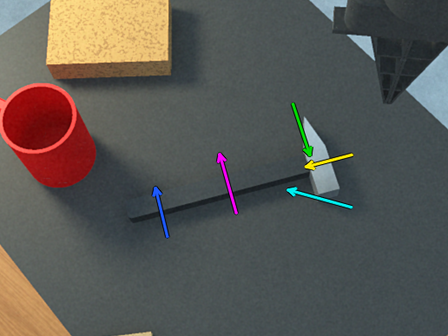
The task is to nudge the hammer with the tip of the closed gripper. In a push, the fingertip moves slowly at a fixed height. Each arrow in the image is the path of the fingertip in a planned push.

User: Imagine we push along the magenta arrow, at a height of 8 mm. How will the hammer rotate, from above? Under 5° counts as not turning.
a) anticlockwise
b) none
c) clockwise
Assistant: c
